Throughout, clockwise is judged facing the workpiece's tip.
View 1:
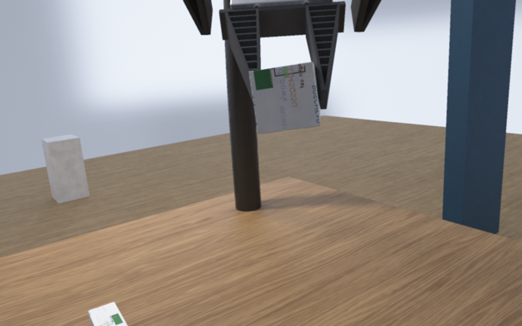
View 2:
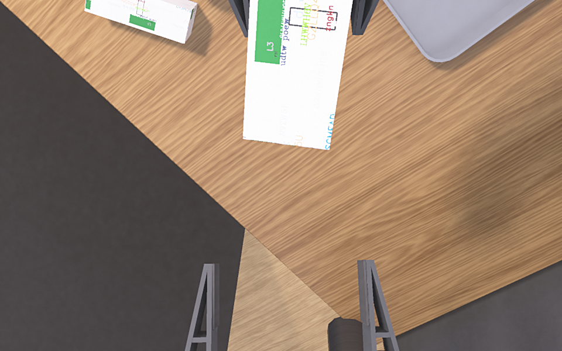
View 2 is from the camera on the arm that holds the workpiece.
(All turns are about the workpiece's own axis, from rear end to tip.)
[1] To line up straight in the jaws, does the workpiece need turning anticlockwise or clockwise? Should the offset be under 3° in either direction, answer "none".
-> Clockwise
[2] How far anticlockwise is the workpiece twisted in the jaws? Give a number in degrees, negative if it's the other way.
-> +5
